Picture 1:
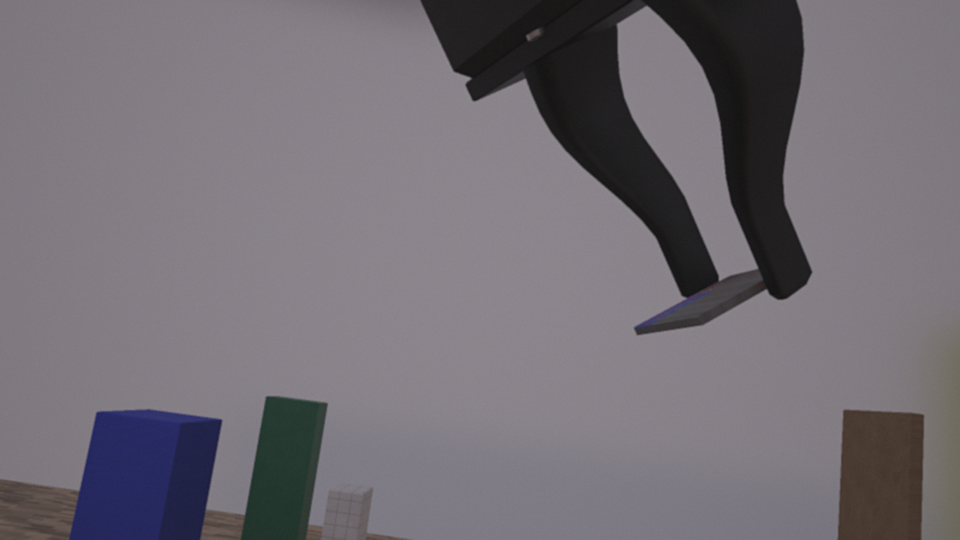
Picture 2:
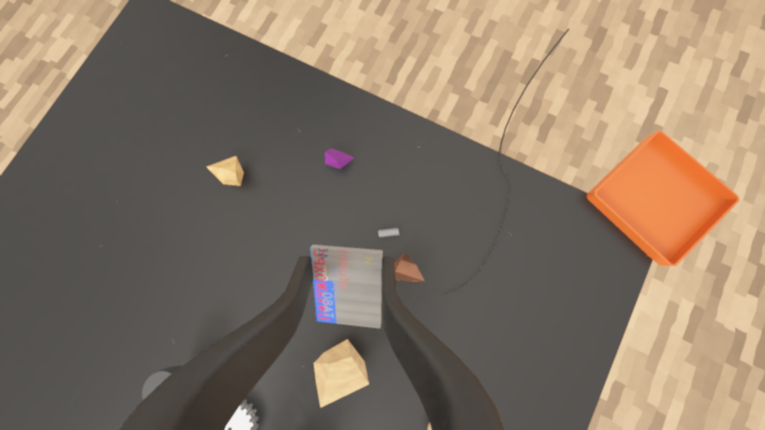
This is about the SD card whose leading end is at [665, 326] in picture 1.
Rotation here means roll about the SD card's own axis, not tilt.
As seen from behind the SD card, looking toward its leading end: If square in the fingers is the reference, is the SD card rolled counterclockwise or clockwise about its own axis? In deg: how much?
Clockwise, 8 degrees

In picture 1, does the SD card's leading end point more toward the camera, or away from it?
Toward
